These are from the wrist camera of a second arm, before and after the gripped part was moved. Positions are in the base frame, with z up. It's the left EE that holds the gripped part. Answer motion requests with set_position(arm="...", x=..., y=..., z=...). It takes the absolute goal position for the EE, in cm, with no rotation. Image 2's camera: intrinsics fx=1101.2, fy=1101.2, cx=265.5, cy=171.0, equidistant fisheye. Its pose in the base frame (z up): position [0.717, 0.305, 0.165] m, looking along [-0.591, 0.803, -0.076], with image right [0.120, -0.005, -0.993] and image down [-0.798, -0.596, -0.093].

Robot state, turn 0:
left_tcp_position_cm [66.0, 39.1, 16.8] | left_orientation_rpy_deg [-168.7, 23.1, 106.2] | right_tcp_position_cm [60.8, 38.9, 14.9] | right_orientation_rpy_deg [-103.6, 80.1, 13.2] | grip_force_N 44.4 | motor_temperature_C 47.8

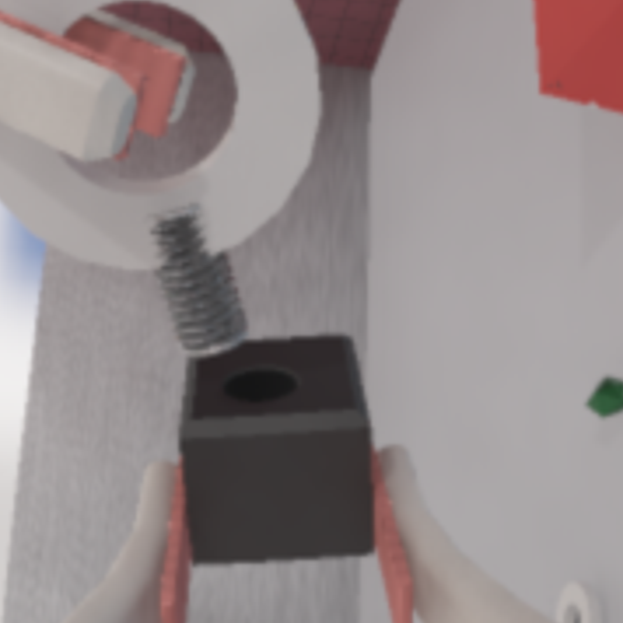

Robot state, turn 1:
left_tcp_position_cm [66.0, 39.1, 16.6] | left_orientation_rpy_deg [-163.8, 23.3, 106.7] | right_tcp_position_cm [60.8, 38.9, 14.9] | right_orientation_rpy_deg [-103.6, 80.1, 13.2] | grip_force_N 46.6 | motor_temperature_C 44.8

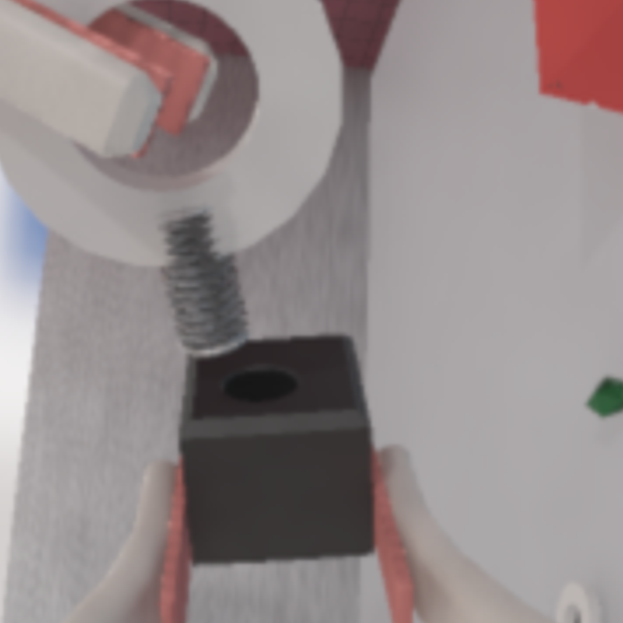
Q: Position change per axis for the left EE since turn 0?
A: [0.0, 0.0, -0.2]
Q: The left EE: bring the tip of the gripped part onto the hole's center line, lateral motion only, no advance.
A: set_position(arm="left", x=65.8, y=39.9, z=16.1)
